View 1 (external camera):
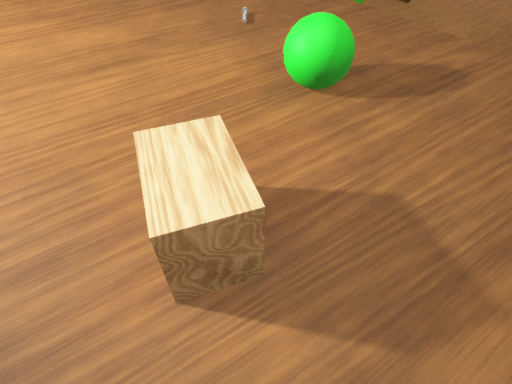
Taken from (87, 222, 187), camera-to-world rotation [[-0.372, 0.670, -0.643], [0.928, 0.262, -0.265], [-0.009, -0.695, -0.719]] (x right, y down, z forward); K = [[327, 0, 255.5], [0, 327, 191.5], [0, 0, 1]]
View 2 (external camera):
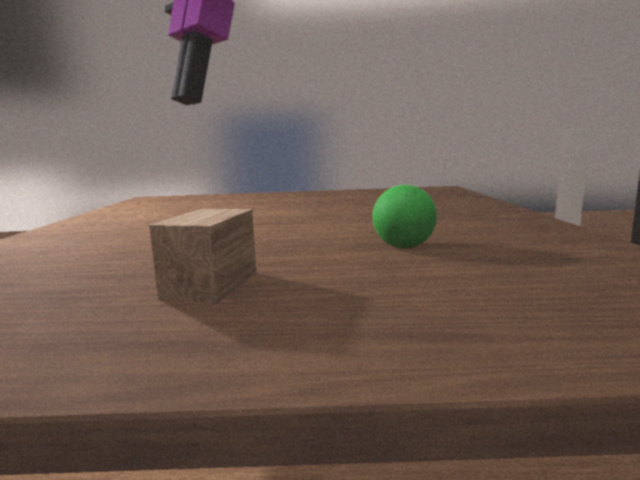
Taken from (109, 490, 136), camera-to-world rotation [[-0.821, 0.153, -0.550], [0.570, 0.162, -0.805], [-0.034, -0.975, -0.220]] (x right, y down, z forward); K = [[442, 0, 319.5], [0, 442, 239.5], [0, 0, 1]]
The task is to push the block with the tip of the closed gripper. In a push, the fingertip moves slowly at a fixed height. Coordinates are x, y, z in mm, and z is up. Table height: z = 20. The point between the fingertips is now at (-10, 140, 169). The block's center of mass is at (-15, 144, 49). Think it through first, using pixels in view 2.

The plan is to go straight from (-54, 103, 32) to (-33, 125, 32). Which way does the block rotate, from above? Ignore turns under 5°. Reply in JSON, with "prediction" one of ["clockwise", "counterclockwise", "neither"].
Center of mass: (208, 251)
Path: (232, 254) to (221, 263)
The line of the push goes through the center of mass.
That leaves almost no lever to turn it.
Answer: {"prediction": "neither"}
